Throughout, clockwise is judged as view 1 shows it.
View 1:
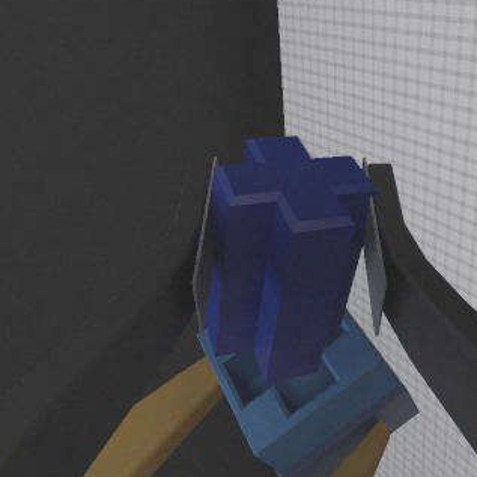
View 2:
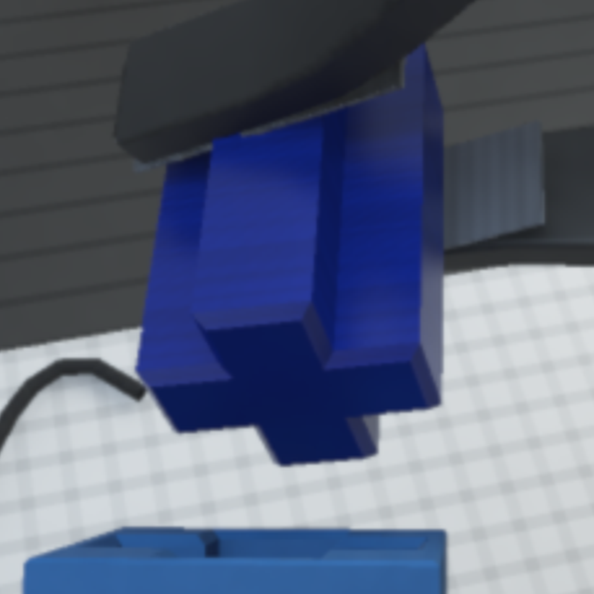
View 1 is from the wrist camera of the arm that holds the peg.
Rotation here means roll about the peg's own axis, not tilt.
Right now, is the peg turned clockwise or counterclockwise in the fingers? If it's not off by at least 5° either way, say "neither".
Counterclockwise
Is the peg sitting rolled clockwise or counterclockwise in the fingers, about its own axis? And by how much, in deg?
19° counterclockwise
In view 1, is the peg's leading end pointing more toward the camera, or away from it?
Away
